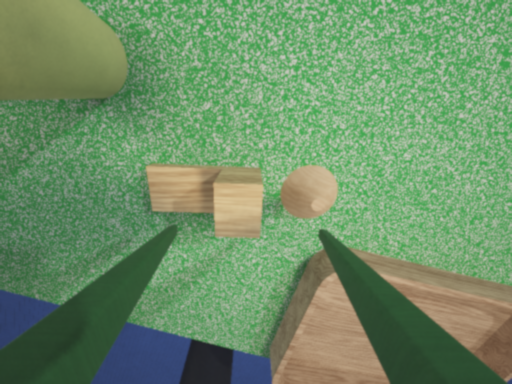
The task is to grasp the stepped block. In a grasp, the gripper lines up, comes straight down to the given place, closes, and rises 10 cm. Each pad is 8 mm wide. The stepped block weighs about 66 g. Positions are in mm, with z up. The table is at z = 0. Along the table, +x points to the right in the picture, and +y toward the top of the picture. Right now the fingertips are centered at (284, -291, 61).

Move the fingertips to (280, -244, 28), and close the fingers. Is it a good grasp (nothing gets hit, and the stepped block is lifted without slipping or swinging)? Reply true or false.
false

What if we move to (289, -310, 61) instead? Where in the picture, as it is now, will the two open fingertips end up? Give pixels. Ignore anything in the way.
(188, 252) and (322, 255)

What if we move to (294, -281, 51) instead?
(194, 210) and (329, 214)

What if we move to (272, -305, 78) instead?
(151, 262) and (305, 266)

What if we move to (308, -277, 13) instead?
(220, 187) and (329, 191)
